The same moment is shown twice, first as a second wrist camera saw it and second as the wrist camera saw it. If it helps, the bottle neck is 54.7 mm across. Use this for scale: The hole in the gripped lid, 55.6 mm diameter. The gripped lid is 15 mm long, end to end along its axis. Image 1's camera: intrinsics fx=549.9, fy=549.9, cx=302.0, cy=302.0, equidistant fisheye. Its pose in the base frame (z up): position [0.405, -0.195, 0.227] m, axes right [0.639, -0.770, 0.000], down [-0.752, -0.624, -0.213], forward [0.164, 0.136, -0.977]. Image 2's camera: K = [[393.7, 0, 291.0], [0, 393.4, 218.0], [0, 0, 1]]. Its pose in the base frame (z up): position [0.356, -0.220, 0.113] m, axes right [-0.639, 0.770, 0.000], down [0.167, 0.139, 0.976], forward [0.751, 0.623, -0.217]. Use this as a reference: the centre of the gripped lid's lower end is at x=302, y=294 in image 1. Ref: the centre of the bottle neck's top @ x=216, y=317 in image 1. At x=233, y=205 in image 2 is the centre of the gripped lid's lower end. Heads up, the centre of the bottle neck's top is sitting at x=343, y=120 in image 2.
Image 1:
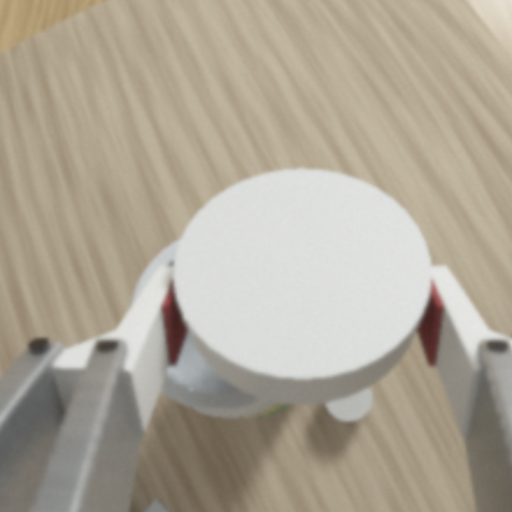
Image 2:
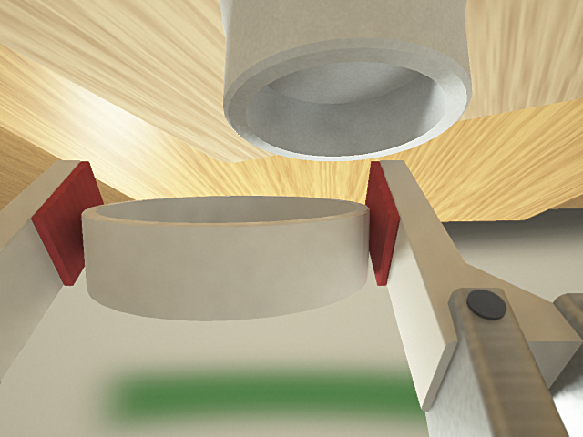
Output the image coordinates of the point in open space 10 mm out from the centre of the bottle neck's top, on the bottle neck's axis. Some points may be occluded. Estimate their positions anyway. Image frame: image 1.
x=211, y=310

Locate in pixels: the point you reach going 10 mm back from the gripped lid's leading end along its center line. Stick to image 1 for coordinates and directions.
x=302, y=271

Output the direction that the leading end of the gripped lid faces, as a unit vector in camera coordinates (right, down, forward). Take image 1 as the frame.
[0.00, 0.54, 0.84]

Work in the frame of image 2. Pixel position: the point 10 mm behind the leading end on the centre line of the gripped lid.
x=233, y=248

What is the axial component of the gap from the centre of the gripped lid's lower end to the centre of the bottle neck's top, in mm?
20 mm

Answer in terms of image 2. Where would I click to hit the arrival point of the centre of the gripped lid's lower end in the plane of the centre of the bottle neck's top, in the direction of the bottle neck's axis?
x=235, y=124

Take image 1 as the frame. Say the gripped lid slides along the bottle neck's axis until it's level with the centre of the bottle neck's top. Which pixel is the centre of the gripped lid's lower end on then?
x=302, y=309

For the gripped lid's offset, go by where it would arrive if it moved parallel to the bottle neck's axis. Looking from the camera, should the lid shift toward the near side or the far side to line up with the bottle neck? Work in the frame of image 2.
Near side

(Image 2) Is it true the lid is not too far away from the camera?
No

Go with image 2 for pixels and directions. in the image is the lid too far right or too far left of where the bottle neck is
too far left

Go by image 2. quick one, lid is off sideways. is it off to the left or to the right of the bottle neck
to the left

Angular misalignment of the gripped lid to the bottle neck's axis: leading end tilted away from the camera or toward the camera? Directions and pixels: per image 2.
toward

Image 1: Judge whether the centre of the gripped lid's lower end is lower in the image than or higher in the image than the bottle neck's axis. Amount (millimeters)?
higher, 2 mm

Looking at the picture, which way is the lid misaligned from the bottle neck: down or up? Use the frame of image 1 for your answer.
Up

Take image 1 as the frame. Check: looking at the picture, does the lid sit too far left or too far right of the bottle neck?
Too far right

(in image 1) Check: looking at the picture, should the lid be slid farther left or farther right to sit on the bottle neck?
Farther left
